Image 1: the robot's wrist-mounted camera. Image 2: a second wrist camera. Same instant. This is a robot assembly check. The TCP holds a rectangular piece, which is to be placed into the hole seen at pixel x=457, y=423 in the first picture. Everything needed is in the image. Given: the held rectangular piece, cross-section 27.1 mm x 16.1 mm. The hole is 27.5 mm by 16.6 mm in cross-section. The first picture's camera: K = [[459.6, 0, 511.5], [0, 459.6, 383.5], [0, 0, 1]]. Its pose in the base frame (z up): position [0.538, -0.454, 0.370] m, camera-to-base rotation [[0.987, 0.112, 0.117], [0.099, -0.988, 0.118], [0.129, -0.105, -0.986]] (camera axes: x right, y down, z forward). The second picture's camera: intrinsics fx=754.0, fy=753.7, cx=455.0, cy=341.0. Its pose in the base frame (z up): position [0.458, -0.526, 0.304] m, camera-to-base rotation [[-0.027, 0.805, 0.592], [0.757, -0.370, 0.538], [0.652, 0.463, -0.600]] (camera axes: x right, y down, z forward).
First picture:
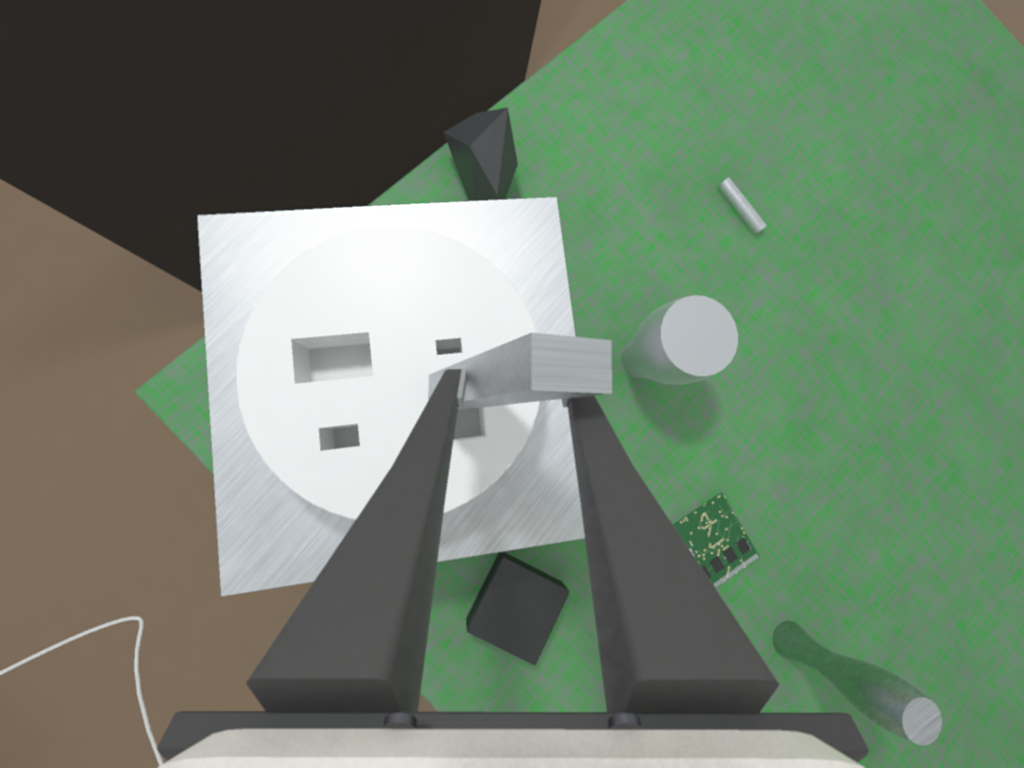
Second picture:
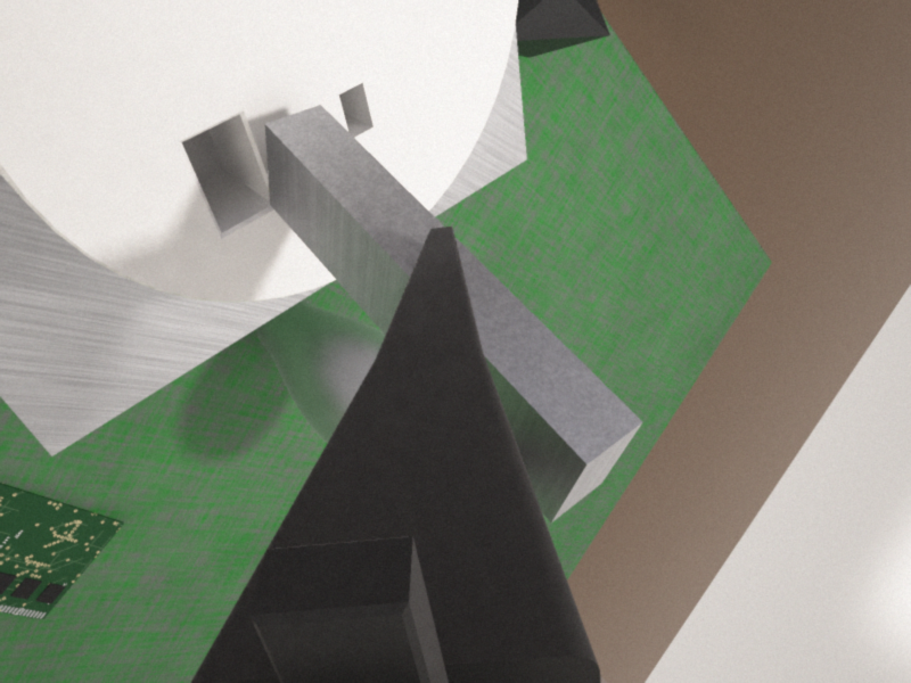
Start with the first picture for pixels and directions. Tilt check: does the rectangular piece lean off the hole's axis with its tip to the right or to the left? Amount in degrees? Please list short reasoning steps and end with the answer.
Tip at [454, 391]
50 mm back along its center line: [490, 383]
If it were straight, that would be at [454, 380]
The difference has a component of 36.3 px to the right
At about 2.45 px/mm, that's 36.3 / 2.45 = 14.8 mm
Its rear end leans asin(14.8 / 50) = 17° that way, so its tip points to the left
Answer: Left, 17 deg
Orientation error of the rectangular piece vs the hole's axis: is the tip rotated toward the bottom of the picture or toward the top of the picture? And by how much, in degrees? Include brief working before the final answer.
Tip at [454, 391]
50 mm back along its center line: [490, 383]
If it were straight, that would be at [454, 380]
The difference has a component of 1.4 px toward the bottom of the picture
At about 2.43 px/mm, that's 1.4 / 2.43 = 0.6 mm
Its rear end leans asin(0.6 / 50) = 1° that way, so its tip points toward the top of the picture
Answer: Up, 1 deg
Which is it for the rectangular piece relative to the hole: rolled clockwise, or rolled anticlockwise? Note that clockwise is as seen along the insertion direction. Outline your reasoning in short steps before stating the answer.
Across its tip, its midline runs from [454, 407] to [454, 375]
Matched to the hole, that would run from [455, 407] to [452, 375]
So it's rolled about 7° clockwise
Answer: Clockwise
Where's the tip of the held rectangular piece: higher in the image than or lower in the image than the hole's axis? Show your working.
Tip at [454, 391], hole at [457, 423]
Gap along the axis ≈ 5.5 mm
Pushed straight in, it lands at [454, 392]
Its miss has a component of 30.6 px toward the top of the picture
Scale that way ≈ 1.92 px/mm
Offset = 30.6 / 1.92 = 15.9 mm
Answer: Higher
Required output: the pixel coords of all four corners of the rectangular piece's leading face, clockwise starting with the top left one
[428, 374], [479, 377], [478, 407], [427, 406]
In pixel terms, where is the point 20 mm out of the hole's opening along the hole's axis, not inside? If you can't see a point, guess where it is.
[457, 422]
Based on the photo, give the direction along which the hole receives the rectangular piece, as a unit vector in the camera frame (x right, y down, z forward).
[-0.13, 0.11, 0.99]
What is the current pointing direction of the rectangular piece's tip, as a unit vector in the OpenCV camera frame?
[-0.42, 0.08, 0.91]
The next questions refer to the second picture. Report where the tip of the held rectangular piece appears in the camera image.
[294, 156]
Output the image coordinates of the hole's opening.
[232, 176]
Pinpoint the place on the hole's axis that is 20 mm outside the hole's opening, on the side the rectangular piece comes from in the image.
[271, 203]
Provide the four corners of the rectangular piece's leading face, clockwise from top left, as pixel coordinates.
[264, 123], [320, 104], [320, 184], [270, 205]
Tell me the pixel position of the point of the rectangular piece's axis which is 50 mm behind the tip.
[409, 277]
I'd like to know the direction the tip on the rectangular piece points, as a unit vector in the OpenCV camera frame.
[-0.63, -0.67, 0.39]
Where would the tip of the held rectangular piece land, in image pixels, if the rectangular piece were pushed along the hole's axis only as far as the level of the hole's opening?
[283, 150]
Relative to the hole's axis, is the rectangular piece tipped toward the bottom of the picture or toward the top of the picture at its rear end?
Down
